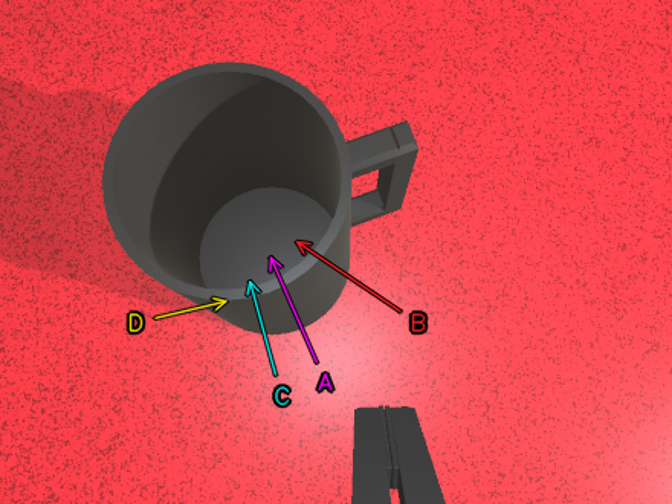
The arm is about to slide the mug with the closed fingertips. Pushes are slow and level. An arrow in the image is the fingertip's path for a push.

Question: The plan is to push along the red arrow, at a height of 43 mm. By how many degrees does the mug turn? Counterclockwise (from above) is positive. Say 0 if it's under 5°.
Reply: 0
